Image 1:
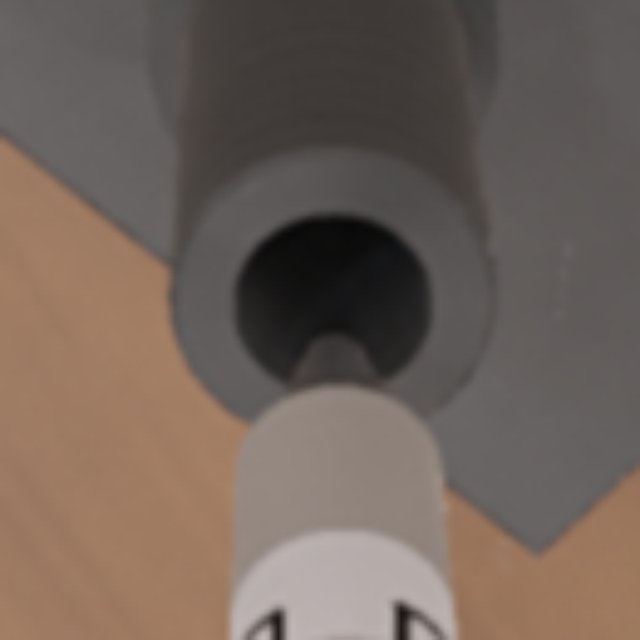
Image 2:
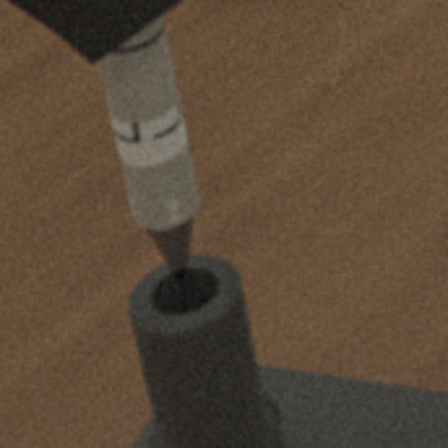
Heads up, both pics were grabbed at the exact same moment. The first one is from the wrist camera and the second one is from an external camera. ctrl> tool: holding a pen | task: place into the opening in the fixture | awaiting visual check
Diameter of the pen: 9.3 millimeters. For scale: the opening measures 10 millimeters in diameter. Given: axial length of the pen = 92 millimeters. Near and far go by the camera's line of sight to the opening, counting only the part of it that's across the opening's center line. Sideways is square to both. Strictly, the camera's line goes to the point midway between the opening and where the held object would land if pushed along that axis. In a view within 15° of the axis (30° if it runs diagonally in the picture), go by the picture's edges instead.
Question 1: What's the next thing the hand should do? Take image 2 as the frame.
It's lined up and straight, so guide it straight in.
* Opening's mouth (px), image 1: [333, 306]
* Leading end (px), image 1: [333, 324]
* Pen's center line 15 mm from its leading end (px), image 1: [338, 489]
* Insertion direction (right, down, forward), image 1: [-0.04, -0.67, 0.74]
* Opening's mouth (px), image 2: [184, 291]
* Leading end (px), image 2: [182, 282]
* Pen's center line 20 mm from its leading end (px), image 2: [159, 176]
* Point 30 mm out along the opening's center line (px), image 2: [150, 130]
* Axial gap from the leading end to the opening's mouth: 1.8 mm
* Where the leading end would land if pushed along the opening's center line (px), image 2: [184, 291]
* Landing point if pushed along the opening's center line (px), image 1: [333, 307]
